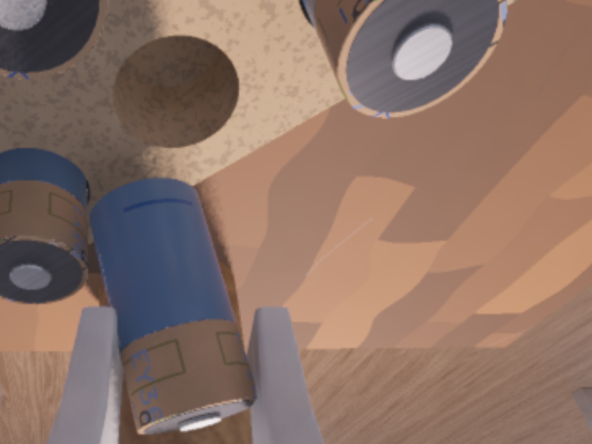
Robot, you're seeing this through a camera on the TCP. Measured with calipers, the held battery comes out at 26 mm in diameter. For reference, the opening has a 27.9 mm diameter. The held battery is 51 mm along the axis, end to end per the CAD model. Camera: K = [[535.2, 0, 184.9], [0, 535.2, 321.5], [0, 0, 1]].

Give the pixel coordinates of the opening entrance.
(176, 97)
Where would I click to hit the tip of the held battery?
(144, 209)
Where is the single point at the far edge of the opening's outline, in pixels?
(180, 147)
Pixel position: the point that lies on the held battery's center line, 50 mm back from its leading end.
(199, 418)
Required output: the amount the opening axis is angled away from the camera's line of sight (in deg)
36°
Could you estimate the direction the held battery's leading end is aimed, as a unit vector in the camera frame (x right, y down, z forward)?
[-0.25, -0.92, 0.30]
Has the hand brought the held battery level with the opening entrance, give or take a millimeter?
No
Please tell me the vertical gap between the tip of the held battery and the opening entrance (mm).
14.8 mm
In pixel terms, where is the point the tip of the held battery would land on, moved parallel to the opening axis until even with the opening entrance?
(139, 165)
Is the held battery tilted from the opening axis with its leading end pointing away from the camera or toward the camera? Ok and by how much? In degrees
Toward, 14°
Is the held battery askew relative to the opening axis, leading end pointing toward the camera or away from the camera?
Toward
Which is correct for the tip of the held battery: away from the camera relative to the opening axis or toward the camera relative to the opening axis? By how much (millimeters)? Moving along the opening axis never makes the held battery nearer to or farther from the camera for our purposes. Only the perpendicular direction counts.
Away, 17.9 mm
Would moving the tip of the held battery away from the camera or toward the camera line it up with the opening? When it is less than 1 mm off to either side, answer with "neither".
Toward
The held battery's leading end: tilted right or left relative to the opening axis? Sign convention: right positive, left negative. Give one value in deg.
-7
